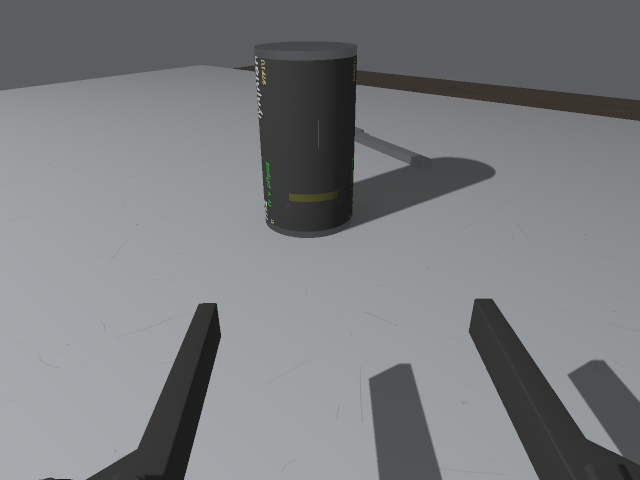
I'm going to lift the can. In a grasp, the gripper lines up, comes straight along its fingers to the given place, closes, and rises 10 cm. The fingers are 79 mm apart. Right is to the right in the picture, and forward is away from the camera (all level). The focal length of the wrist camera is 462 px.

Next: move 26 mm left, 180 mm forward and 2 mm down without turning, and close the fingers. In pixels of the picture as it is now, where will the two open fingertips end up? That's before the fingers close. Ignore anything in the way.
[232, 153] and [351, 151]

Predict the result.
It slips out as the fingers close.

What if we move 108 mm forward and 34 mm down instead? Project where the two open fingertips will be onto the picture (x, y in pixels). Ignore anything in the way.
[263, 248] and [405, 245]

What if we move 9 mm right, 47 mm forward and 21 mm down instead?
[266, 291] and [452, 288]
